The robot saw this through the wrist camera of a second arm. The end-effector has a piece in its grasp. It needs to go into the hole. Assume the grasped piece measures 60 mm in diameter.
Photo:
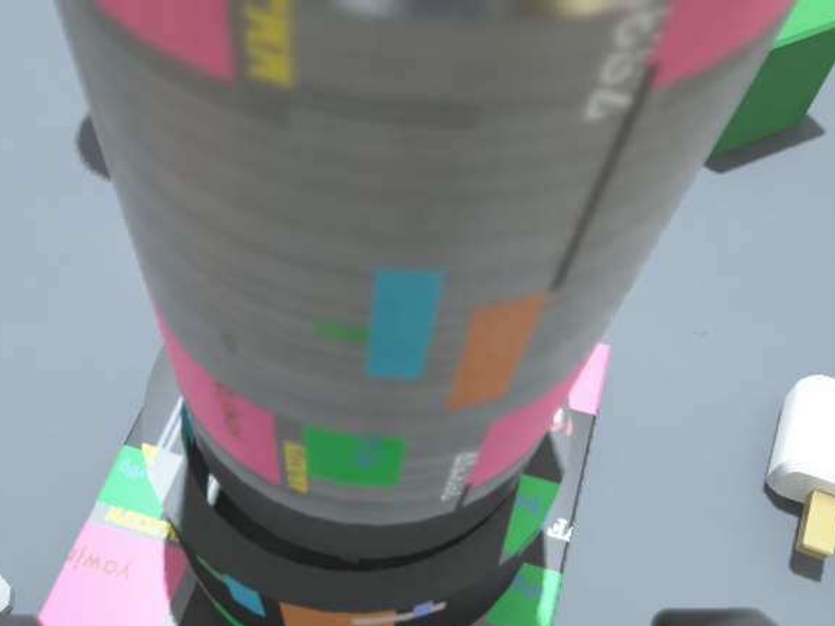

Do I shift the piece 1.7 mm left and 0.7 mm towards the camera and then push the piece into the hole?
No. Swing the piece's back end 2.3 deg left and 4.3 deg away from the camera, pivoting on its bottom. Then make that move, and push it straight in.

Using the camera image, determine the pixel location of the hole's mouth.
(355, 404)

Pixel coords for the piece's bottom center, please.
(364, 394)

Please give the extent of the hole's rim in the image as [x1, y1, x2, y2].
[180, 267, 531, 571]

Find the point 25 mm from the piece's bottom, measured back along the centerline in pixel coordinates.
(373, 318)

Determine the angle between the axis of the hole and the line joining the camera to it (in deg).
30.1

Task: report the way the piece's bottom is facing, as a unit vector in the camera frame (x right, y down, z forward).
[-0.02, 0.41, 0.91]

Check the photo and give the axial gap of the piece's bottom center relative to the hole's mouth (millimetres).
2.5

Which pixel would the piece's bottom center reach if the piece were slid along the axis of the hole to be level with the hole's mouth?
(364, 401)

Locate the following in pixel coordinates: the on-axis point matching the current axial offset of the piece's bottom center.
(355, 397)
